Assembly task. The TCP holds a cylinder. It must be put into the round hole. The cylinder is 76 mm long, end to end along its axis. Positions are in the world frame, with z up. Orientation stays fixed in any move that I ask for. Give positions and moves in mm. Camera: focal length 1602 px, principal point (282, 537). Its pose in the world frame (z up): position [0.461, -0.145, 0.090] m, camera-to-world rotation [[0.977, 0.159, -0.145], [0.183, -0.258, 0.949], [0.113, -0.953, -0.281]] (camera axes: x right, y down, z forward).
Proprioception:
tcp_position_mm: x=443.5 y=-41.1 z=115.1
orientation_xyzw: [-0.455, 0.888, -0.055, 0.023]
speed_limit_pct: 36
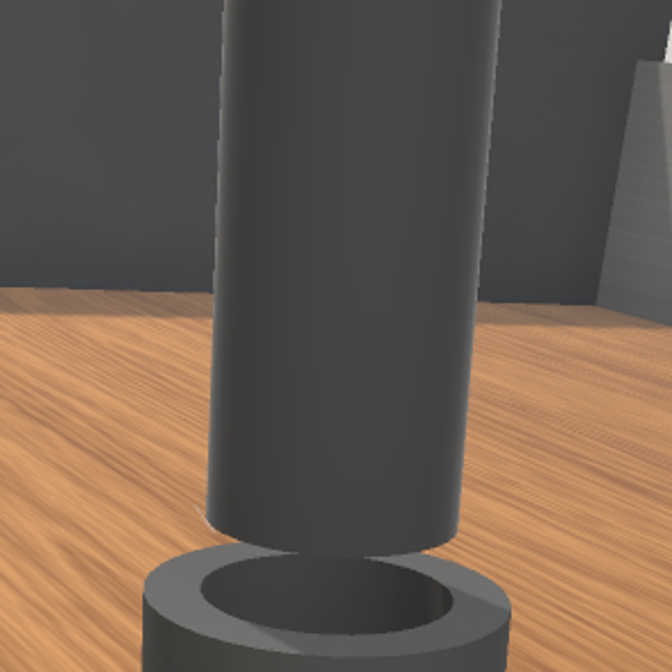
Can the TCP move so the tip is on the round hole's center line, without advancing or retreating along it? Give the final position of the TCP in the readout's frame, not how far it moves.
x=443.4 y=-41.1 z=115.1
